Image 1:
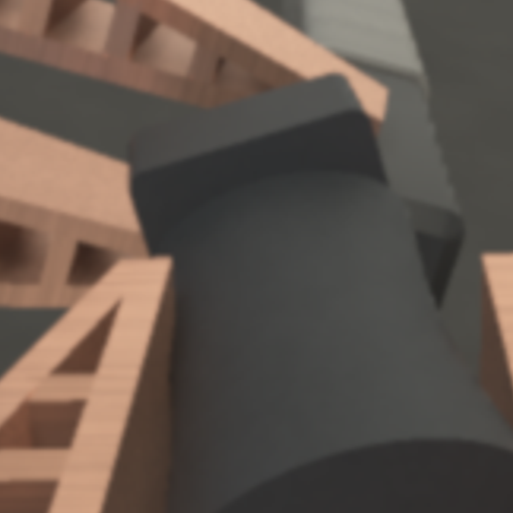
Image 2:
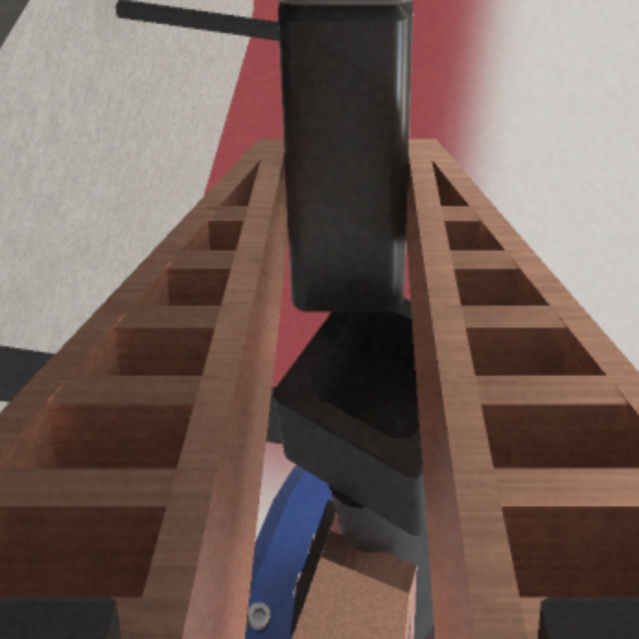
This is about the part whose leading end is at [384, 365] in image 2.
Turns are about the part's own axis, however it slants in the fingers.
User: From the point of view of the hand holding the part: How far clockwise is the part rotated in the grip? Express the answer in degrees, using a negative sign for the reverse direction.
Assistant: -14
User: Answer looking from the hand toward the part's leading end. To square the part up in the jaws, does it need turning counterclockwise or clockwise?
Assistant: clockwise
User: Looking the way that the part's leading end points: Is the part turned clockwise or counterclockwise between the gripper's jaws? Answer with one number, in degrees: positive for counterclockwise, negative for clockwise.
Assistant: 14
